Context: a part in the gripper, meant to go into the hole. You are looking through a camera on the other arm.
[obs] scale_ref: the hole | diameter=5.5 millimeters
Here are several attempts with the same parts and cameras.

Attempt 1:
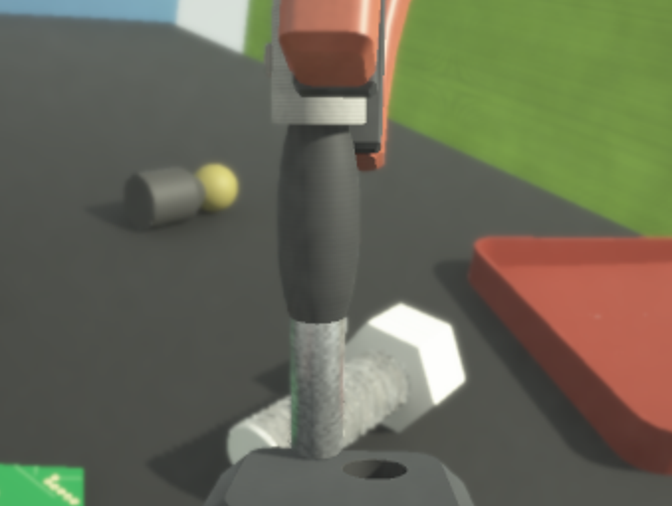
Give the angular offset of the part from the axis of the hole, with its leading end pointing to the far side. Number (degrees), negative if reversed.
12.4
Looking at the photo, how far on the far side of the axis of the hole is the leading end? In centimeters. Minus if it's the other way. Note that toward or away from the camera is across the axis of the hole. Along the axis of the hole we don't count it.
0.4
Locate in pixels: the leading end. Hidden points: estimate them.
x=317, y=447
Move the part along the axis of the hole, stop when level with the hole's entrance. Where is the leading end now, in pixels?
x=316, y=453
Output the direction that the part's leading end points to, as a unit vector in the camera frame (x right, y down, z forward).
[0.00, 1.00, 0.02]
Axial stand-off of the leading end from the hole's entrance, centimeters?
0.1 cm

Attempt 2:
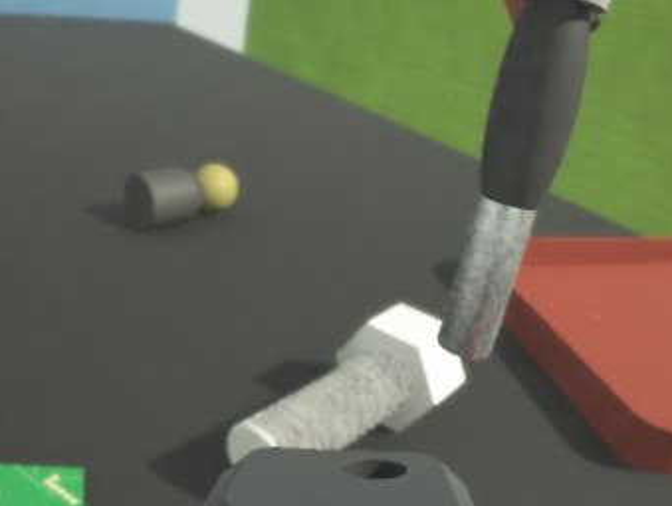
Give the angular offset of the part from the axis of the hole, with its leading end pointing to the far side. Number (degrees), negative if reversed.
15.7
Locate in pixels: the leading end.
x=462, y=347
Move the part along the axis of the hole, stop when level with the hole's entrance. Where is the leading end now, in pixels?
x=454, y=470
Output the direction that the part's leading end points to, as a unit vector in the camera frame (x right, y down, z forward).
[-0.23, 0.97, 0.12]
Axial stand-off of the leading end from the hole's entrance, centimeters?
1.1 cm

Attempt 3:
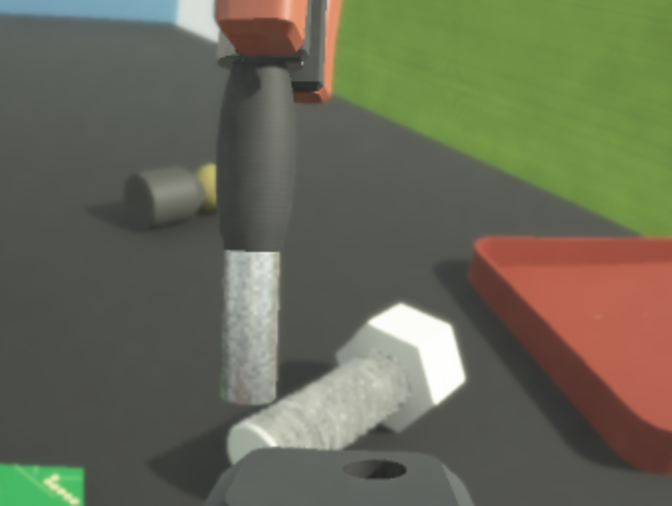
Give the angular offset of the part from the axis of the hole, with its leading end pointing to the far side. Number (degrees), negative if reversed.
1.5
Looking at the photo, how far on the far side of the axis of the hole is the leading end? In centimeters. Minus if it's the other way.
0.2
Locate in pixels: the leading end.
x=248, y=398
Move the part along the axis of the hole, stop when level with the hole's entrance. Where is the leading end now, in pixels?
x=246, y=457
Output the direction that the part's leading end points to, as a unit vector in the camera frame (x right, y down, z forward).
[-0.03, 0.99, -0.16]
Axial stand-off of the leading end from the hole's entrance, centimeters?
0.6 cm

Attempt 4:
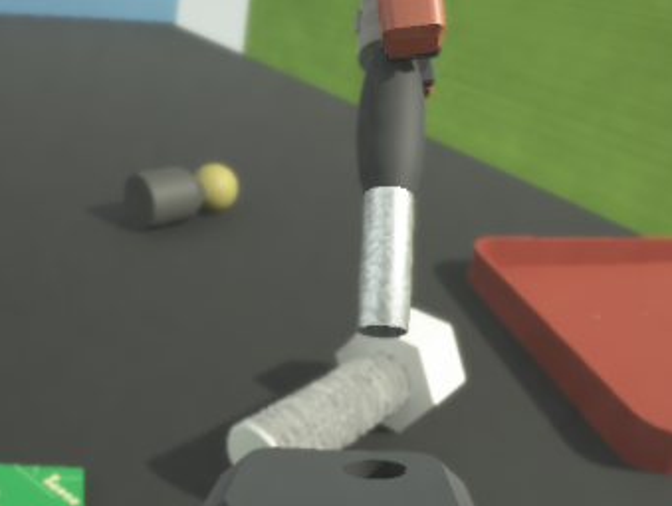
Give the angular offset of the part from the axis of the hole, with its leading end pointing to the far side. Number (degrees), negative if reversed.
-21.6
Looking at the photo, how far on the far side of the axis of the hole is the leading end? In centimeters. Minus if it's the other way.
0.2
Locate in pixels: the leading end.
x=382, y=331
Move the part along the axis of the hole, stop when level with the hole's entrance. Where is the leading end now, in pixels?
x=375, y=461
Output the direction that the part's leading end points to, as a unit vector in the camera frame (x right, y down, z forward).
[-0.09, 0.84, -0.53]
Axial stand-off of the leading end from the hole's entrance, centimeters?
1.2 cm

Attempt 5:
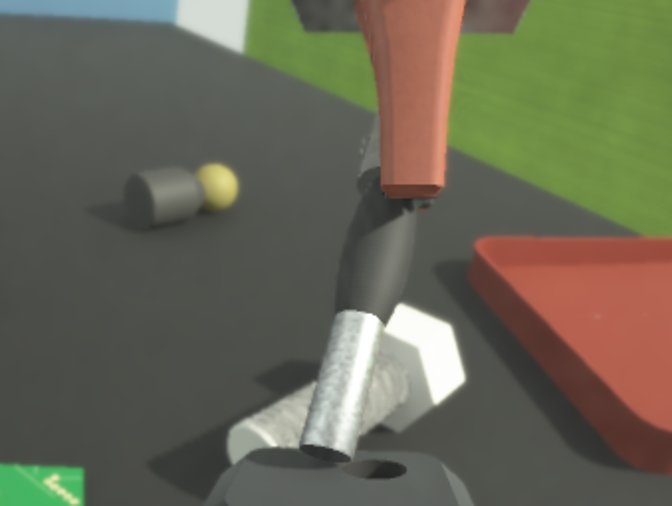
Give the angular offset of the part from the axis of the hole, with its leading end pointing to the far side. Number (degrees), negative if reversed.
-33.5
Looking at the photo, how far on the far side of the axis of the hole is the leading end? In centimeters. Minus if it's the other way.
-0.1
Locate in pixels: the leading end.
x=325, y=453
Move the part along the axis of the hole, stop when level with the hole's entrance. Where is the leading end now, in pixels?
x=324, y=469
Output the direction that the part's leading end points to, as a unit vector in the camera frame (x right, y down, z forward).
[-0.25, 0.69, -0.67]
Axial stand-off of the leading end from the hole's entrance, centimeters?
0.1 cm

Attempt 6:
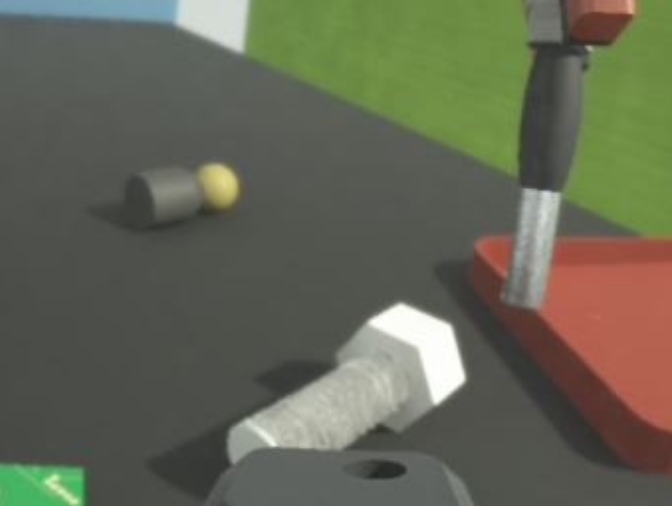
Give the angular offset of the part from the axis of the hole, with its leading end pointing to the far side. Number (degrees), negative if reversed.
6.2
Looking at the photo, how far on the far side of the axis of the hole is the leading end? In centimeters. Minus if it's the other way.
2.2
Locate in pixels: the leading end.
x=520, y=303
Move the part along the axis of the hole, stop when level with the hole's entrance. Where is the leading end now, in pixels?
x=514, y=415
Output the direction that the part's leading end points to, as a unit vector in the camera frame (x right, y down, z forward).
[-0.16, 0.99, -0.05]
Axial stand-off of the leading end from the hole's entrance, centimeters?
1.3 cm

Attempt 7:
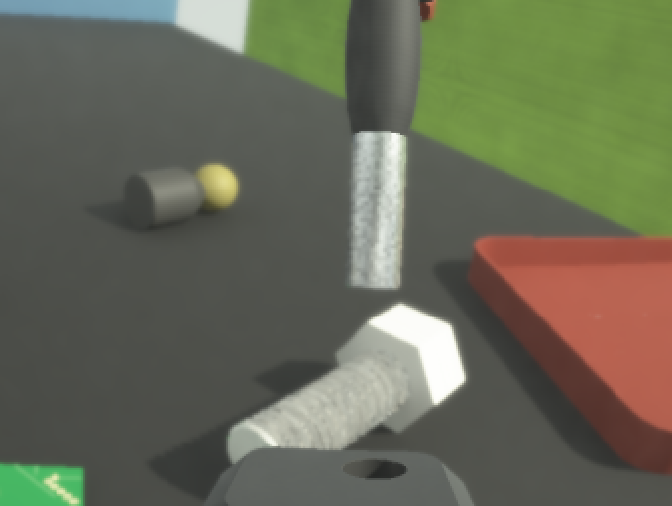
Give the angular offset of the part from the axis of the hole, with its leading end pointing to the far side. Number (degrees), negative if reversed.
-1.7
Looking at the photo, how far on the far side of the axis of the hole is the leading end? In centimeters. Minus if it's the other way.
0.1
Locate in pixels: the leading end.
x=371, y=287
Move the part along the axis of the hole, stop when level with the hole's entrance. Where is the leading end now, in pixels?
x=363, y=464
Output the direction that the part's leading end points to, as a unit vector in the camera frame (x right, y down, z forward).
[-0.06, 0.97, -0.22]
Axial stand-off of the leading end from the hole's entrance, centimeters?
1.6 cm
